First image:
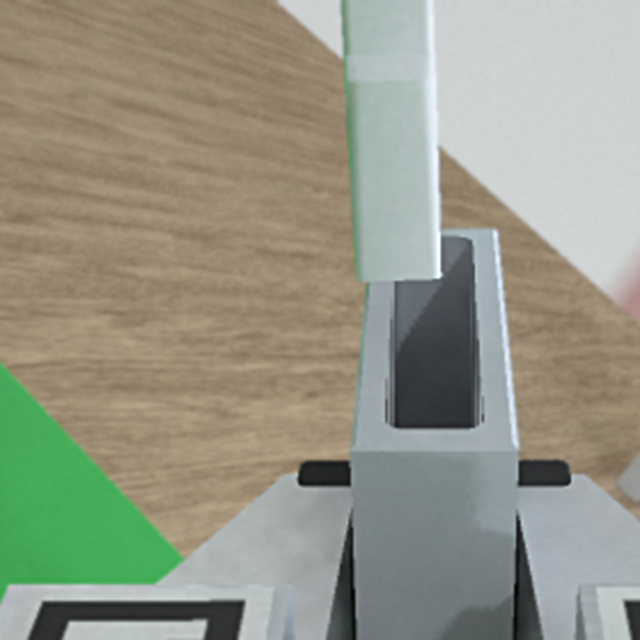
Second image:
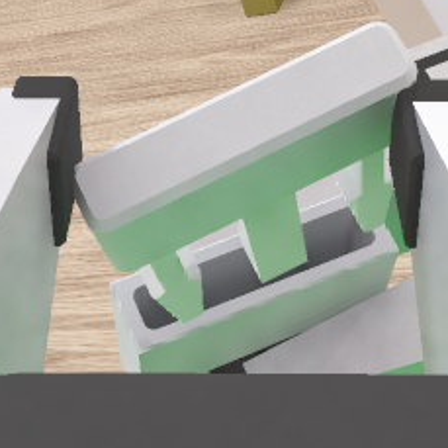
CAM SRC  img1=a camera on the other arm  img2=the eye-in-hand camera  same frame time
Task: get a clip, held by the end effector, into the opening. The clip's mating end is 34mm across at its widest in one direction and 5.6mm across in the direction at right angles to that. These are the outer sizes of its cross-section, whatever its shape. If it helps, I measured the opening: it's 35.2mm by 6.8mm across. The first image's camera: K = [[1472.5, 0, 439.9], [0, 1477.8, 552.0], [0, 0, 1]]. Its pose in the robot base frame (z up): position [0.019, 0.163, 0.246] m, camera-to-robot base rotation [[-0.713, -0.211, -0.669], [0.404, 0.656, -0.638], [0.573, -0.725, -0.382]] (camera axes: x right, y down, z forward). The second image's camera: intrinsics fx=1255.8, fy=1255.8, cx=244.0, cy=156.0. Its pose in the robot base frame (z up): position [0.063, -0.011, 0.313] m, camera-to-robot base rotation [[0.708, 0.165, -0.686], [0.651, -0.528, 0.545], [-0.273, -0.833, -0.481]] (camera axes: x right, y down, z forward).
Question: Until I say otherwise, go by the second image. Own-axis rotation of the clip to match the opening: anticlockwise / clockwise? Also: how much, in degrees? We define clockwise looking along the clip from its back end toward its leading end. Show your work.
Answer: Across its leading end, its midline runs from [173, 306] to [377, 205]
Matched to the opening, that would run from [171, 303] to [378, 208]
So it's rolled about 2° anticlockwise
Answer: 2° clockwise

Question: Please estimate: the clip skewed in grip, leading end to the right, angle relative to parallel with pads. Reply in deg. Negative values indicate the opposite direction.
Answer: 6

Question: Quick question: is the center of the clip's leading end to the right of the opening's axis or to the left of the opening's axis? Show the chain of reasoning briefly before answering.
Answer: Leading end at [275, 255], opening at [256, 265]
Gap along the axis ≈ 7.7 mm
Pushed straight in, it lands at [272, 278]
Its miss has a component of 18.2 px to the right
Scale that way ≈ 7.15 px/mm
Offset = 18.2 / 7.15 = 2.5 mm
Answer: right

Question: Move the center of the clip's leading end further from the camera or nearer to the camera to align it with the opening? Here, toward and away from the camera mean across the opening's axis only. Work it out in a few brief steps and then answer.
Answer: The second image: leading end at [275, 255], opening at [256, 265]
The first image: leading end at [396, 231], opening at [434, 320]
Let g be the gap along the axis, d the offset away from the second image's camera, and s the offset to the right in the second image
s ≈ 2.5 mm
In the second image it looks 1.6 mm out along the axis: 0.41 g + 0.91 d - 0.02 s = 1.6
In the first image it looks 6.5 mm out along the axis: 0.91 g - 0.21 d - 0.36 s = 6.5
Solving: g = 7.7 mm, d = -1.7 mm
Answer: further

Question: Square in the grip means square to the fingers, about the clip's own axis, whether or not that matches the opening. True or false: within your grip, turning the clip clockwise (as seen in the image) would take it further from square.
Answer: False

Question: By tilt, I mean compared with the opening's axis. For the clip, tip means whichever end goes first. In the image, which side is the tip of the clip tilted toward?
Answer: Right

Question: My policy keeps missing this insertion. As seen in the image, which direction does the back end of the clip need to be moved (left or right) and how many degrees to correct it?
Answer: Right, 7 degrees

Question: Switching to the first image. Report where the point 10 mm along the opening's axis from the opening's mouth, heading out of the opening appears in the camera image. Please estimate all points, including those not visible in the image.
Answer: [433, 195]

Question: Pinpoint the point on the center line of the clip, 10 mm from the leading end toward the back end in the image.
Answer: [390, 90]

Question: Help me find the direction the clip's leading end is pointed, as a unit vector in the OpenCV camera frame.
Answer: [0.03, 0.91, 0.40]

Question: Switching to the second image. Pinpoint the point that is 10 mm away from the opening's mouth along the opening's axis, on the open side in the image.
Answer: [259, 234]

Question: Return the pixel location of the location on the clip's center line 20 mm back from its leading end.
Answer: [262, 201]

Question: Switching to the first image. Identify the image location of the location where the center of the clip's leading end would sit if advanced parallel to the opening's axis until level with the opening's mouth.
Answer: [398, 327]

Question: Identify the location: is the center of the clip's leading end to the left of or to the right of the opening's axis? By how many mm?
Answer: 2.8 mm left

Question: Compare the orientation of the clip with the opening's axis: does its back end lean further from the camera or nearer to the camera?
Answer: further

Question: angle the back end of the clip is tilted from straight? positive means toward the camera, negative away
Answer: -9°
